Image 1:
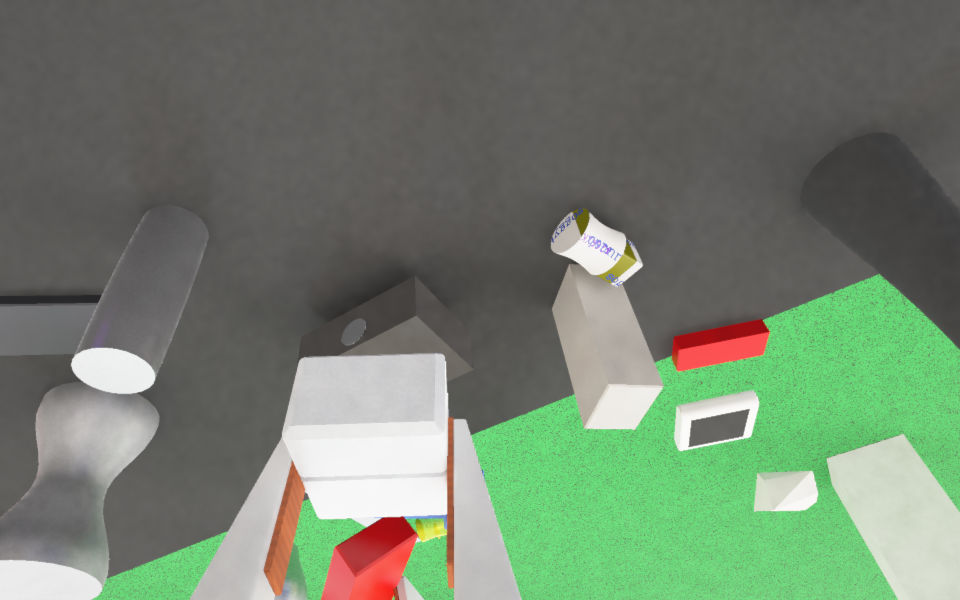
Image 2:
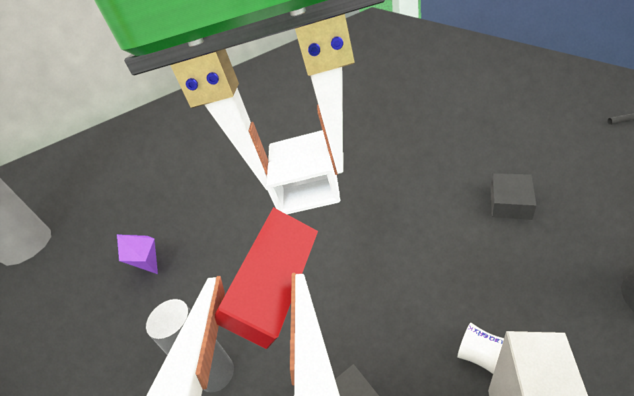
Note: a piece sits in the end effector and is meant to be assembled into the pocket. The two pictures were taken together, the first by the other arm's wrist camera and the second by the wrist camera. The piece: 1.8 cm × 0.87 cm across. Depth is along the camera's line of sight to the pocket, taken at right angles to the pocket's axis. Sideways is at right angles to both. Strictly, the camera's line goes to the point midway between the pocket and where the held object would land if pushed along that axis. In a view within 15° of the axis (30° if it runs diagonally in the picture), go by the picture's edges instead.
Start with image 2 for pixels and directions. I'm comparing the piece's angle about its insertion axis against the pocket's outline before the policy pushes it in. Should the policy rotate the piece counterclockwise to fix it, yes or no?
Yes.
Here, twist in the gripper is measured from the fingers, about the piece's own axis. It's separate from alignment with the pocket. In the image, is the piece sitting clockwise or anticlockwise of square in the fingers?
clockwise
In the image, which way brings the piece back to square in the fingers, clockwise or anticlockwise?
anticlockwise
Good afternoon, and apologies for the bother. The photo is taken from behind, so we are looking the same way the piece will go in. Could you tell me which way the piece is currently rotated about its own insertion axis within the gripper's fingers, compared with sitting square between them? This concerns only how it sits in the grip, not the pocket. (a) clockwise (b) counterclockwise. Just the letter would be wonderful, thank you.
a
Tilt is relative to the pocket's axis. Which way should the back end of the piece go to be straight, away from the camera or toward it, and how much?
Away from the camera, 2.9 degrees.
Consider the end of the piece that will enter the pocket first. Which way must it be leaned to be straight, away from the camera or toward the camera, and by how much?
Toward the camera, 2.9°
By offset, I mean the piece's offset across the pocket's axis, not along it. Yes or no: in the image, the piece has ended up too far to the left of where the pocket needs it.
Yes
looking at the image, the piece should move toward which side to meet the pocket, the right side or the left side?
the right side
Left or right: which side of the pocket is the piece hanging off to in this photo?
left
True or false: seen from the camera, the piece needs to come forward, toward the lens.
False
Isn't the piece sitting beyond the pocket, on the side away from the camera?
No
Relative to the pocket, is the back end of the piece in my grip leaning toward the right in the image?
No
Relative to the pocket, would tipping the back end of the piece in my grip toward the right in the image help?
Yes
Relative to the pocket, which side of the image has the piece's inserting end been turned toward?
Right
